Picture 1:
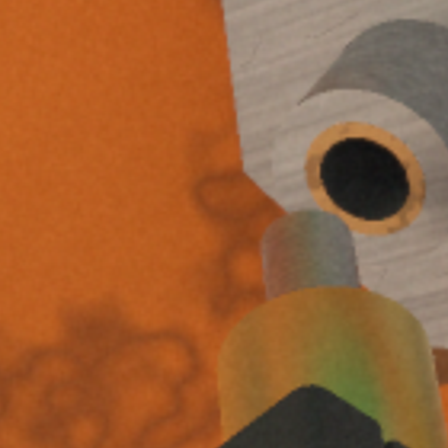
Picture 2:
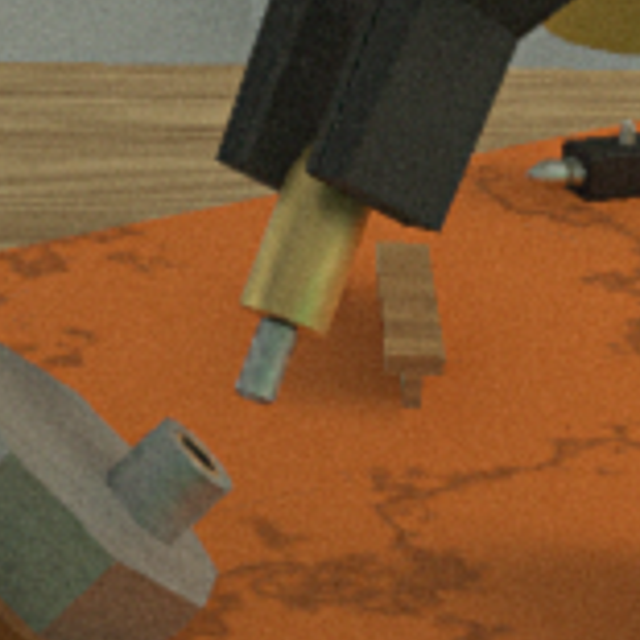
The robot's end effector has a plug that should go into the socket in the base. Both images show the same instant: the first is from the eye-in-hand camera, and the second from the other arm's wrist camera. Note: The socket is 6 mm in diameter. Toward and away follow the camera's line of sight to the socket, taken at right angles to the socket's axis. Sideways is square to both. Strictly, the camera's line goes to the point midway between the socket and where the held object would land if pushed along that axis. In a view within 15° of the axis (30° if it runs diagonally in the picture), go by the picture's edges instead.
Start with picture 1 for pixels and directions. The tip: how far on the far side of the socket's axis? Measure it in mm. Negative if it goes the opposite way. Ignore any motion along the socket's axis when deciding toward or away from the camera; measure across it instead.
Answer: -1.4
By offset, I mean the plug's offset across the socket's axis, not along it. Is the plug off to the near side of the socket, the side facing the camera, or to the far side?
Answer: near
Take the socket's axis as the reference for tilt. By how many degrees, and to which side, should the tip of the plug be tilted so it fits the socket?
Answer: 29° to the right
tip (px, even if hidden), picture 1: [305, 234]
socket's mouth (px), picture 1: [364, 179]
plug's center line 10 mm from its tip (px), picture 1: [322, 352]
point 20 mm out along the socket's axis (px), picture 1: [237, 341]
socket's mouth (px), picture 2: [198, 453]
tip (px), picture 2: [252, 401]
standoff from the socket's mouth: 10.1 mm
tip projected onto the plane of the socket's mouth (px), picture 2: [195, 454]
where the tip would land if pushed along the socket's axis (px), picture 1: [366, 157]
